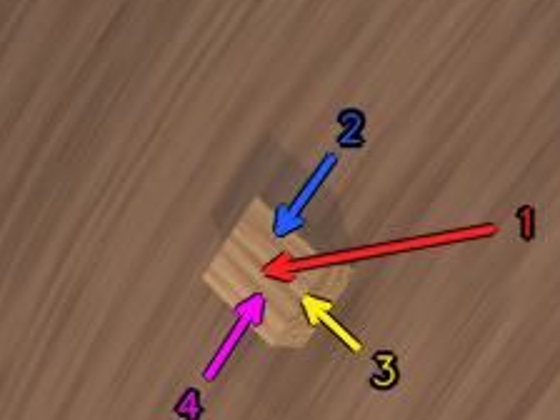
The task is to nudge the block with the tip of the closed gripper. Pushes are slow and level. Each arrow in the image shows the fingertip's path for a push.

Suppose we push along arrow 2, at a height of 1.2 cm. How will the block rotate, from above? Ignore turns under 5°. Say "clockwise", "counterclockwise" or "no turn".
counterclockwise
